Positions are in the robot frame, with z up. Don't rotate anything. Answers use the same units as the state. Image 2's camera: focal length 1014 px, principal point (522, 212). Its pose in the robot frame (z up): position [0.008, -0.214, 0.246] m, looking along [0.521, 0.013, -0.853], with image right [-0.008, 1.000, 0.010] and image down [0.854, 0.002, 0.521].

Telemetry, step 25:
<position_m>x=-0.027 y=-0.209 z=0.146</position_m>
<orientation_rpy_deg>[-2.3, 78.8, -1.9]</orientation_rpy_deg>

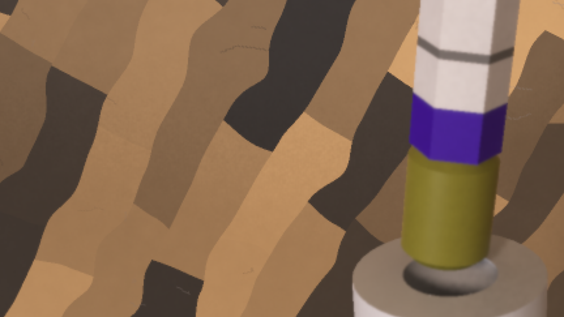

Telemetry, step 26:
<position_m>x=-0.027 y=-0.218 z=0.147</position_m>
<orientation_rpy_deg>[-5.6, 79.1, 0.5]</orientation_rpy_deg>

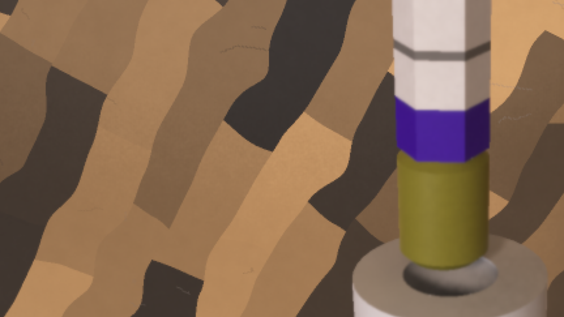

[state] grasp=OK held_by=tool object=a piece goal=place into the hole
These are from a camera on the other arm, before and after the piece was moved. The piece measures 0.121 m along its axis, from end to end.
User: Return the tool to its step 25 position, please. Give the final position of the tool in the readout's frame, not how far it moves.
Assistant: x=-0.027 y=-0.209 z=0.146
